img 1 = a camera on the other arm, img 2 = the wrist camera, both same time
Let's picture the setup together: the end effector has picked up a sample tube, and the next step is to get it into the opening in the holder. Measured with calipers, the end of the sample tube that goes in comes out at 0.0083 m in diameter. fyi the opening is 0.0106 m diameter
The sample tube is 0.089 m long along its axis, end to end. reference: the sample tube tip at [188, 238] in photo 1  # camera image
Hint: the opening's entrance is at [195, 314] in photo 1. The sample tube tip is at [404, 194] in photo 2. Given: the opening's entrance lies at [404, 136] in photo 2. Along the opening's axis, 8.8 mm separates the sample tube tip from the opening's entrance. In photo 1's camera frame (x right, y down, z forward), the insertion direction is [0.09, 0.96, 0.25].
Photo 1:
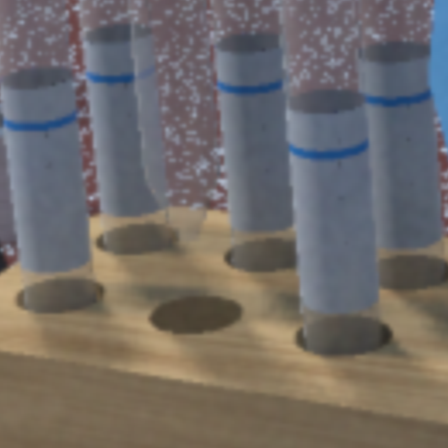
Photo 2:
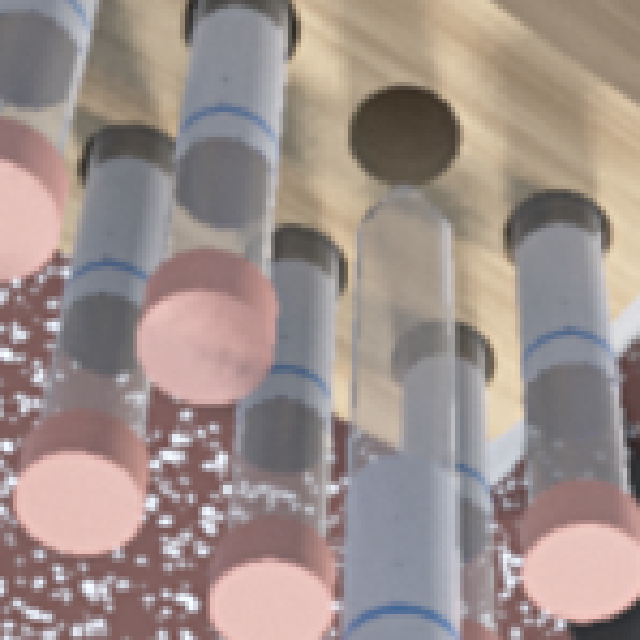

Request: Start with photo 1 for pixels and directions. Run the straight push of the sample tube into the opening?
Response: Yes. It's lined up and straight, so guide it straight in.
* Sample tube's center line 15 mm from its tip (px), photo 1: [176, 110]
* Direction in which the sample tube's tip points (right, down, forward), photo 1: [0.09, 0.96, 0.26]
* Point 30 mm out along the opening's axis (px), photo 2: [403, 321]
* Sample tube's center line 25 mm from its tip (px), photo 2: [402, 354]
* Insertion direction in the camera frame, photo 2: [0.00, -0.70, 0.72]
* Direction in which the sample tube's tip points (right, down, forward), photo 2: [0.00, -0.70, 0.72]
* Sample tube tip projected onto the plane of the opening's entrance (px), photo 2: [404, 143]
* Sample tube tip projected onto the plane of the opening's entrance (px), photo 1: [195, 311]
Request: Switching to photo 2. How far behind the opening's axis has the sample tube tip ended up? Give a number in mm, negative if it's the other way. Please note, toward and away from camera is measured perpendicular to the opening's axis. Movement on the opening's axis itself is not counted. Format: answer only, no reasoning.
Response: 0.8
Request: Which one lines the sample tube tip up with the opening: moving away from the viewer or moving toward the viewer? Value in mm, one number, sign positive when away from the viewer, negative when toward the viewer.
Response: -0.8
